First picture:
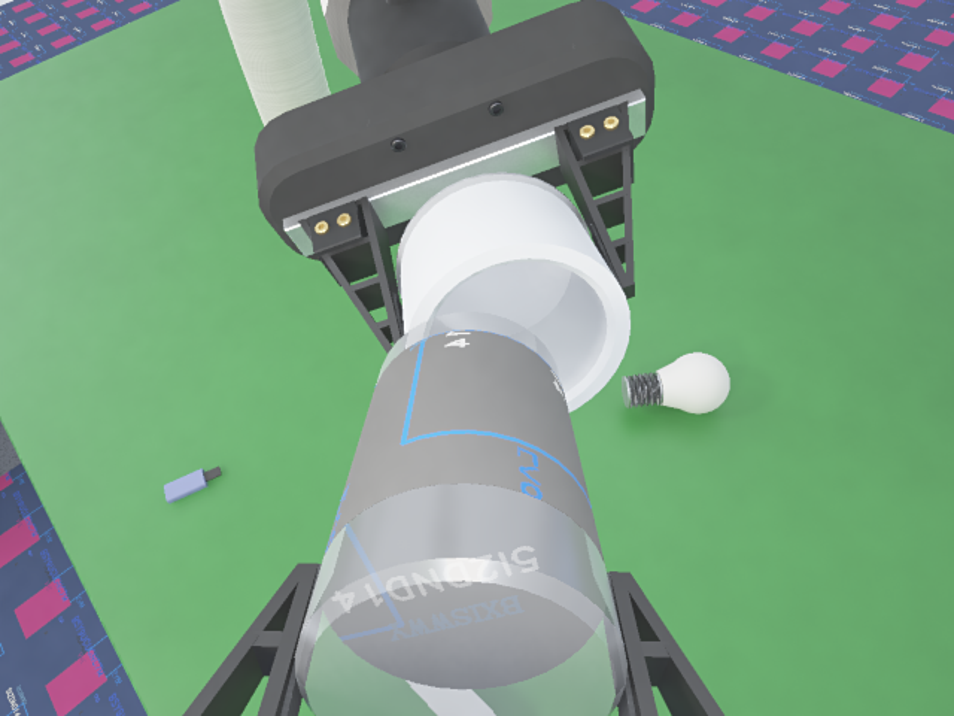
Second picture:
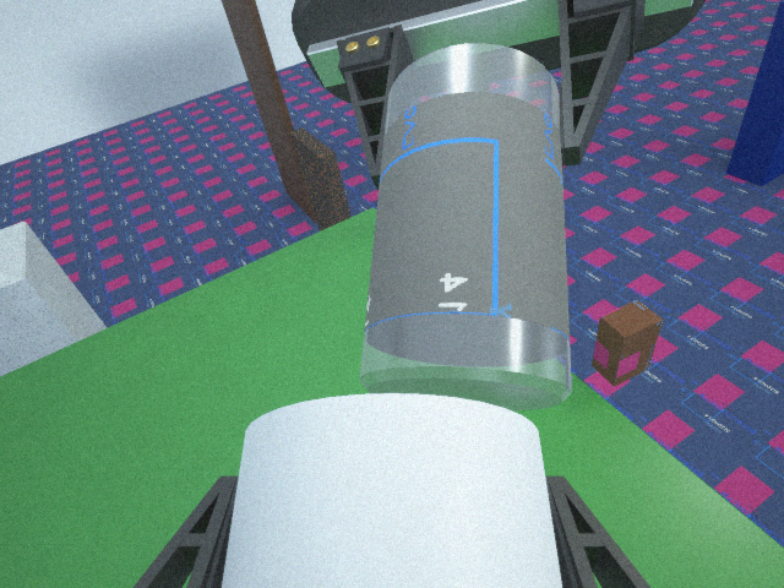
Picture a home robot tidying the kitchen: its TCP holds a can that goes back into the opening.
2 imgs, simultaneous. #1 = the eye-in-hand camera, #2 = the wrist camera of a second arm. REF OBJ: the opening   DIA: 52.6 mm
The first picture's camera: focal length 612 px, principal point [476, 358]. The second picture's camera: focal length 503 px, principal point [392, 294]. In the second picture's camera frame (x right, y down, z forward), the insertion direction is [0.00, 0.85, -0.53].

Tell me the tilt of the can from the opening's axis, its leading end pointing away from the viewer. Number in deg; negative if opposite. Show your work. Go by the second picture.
Leading end at [462, 397]
50 mm back along its center line: [467, 214]
If it were straight, that would be at [449, 234]
The difference has a component of 22.2 px toward the viewer
At about 2.26 px/mm, that's 22.2 / 2.26 = 9.8 mm
Its back end leans asin(9.8 / 50) = 11° that way, so its leading end points away from the viewer
Answer: 11

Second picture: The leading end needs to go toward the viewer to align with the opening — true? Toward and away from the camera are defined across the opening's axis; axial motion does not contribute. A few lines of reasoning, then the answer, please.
The second picture: leading end at [462, 397], opening at [392, 444]
The first picture: leading end at [469, 392], opening at [519, 346]
Let g be the gap along the axis, d the offset away from the second picture's camera, and s the offset to the right in the second picture
s ≈ 16.8 mm
In the second picture it looks 10.9 mm out along the axis: 0.97 g - 0.26 d + 0.02 s = 10.9
In the first picture it looks 7.9 mm out along the axis: 0.61 g + 0.79 d - 0.04 s = 7.9
Solving: g = 11.4 mm, d = 2.0 mm
Answer: yes

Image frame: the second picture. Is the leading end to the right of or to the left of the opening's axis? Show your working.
Leading end at [462, 397], opening at [392, 444]
Gap along the axis ≈ 11.5 mm
Pushed straight in, it lands at [465, 445]
Its miss has a component of 73.7 px to the right
Scale that way ≈ 4.37 px/mm
Offset = 73.7 / 4.37 = 16.9 mm
Answer: right

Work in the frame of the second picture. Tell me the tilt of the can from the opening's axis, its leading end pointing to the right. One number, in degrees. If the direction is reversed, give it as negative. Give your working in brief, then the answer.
Leading end at [462, 397]
50 mm back along its center line: [467, 214]
If it were straight, that would be at [449, 234]
The difference has a component of 16.4 px to the right
At about 3.53 px/mm, that's 16.4 / 3.53 = 4.6 mm
Its back end leans asin(4.6 / 50) = 5° that way, so its leading end points to the left
Answer: -5

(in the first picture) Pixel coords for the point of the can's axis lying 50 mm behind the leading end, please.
[466, 518]

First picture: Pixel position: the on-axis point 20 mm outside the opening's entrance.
[534, 391]

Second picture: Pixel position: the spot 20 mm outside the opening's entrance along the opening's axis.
[392, 363]

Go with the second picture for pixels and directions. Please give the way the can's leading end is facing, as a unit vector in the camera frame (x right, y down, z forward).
[-0.08, 0.94, -0.34]

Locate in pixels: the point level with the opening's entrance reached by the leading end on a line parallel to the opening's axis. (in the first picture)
[465, 367]

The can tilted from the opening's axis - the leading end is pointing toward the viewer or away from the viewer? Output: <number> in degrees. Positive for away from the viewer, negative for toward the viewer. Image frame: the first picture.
11

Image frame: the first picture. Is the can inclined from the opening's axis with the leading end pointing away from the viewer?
yes
